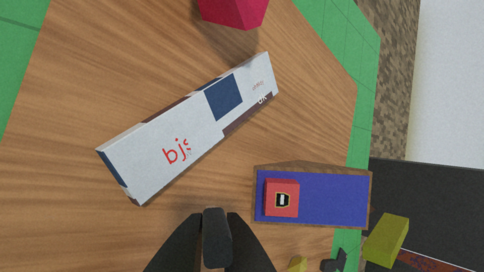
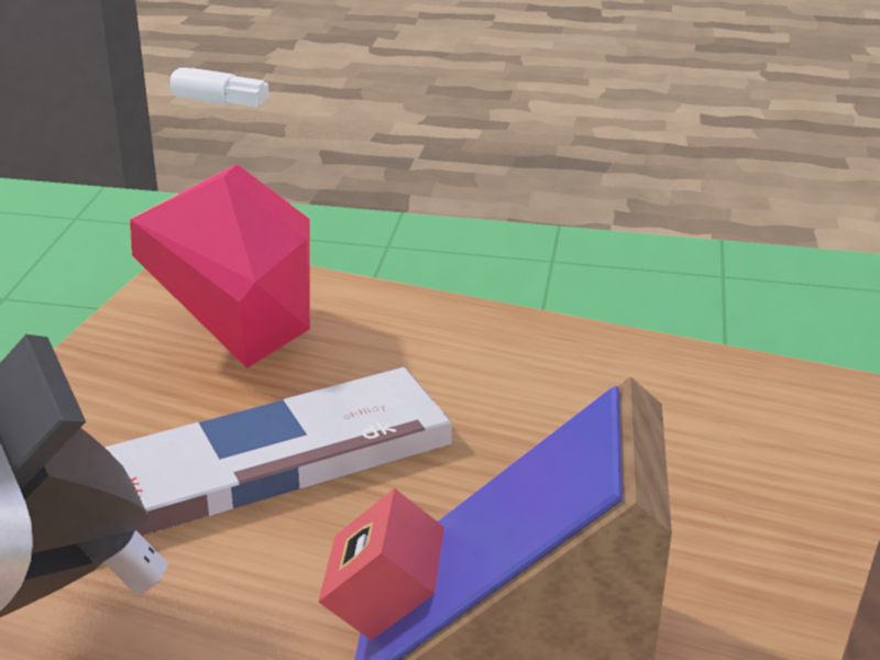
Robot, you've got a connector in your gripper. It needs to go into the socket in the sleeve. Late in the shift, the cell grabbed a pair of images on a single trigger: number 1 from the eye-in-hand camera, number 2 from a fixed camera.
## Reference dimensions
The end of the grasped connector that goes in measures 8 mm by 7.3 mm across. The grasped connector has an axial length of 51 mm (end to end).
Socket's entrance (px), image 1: (282, 200)
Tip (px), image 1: (212, 212)
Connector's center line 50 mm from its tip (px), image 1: (217, 251)
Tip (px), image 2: (154, 579)
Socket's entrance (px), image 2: (356, 544)
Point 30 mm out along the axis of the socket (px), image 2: (252, 465)
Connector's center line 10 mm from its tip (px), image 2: (124, 549)
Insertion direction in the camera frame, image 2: [0.73, 0.61, 0.29]
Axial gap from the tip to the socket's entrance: 25.5 mm
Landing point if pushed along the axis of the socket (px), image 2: (240, 639)
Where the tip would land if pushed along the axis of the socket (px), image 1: (217, 198)

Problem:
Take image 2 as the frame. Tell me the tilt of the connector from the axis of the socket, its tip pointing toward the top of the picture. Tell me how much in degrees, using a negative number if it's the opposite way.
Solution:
-10

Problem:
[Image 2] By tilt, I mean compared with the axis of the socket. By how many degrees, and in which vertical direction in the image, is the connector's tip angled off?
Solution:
10° down

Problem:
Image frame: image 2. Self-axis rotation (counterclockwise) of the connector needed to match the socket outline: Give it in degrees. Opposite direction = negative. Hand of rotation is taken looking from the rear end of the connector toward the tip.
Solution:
-5

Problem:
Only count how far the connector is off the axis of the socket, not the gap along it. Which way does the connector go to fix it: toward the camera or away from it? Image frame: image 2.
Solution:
Toward the camera, 26.5 mm.

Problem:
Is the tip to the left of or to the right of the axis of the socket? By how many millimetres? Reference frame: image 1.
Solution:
Left, 41.6 mm

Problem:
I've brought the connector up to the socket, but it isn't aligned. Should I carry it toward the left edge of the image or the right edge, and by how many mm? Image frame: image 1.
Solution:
The right edge, 41.6 mm
